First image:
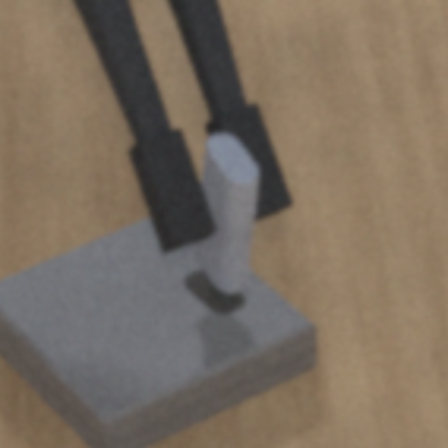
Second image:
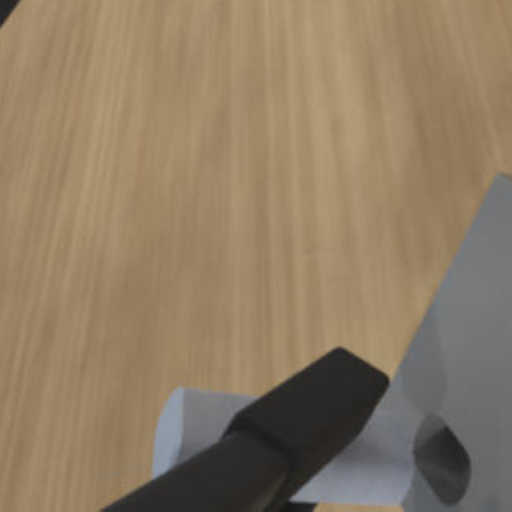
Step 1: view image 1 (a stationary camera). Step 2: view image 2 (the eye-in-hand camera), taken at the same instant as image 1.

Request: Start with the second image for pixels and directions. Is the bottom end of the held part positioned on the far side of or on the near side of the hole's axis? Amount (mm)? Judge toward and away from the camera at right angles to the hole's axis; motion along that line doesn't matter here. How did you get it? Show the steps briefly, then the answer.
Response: The second image: leading end at (398, 457), hole at (440, 458)
The first image: leading end at (220, 268), hole at (214, 291)
Let g be the gap along the axis, d the offset away from the second image's camera, and s the offset downward in the second image
s ≈ -0.2 mm
In the second image it looks 5.6 mm out along the axis: 0.81 g + 0.59 d = 5.6
In the first image it looks 1.4 mm across the axis (right is positive): 0.91 d + 0.4 s = 1.4
Solving: g = 5.7 mm, d = 1.6 mm
So: Far side, 1.6 mm
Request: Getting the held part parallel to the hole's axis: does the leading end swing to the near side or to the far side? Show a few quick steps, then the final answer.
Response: Leading end at (398, 457)
20 mm back along its center line: (241, 444)
If it were straight, that would be at (247, 459)
The difference has a component of 12.5 px to the far side
At about 4.08 px/mm, that's 12.5 / 4.08 = 3.1 mm
Its rear end leans asin(3.1 / 20) = 9° that way, so its leading end points to the near side
So: Far side
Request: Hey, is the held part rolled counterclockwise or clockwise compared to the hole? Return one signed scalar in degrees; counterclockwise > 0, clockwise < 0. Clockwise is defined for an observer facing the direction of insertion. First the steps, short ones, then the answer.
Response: Across its leading end, its midline runs from (386, 478) to (409, 436)
Matched to the hole, that would run from (386, 480) to (409, 435)
So it's rolled about 6° clockwise
So: -6
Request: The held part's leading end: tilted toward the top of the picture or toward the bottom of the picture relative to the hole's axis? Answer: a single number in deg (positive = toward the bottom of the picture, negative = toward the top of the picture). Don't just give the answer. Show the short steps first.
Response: Leading end at (398, 457)
20 mm back along its center line: (241, 444)
If it were straight, that would be at (247, 459)
The difference has a component of 16.3 px toward the top of the picture
At about 9.35 px/mm, that's 16.3 / 9.35 = 1.7 mm
Its rear end leans asin(1.7 / 20) = 5° that way, so its leading end points toward the bottom of the picture
So: 5
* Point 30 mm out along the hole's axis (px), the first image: (209, 159)
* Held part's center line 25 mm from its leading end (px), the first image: (230, 169)
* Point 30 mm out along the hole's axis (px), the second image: (216, 462)
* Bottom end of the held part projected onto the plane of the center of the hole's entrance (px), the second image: (434, 457)
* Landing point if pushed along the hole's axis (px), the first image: (221, 293)
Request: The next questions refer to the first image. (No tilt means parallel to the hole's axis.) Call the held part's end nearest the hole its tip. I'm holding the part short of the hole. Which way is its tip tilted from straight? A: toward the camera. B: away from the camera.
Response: B
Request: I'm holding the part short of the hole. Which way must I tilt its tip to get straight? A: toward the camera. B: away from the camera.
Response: A
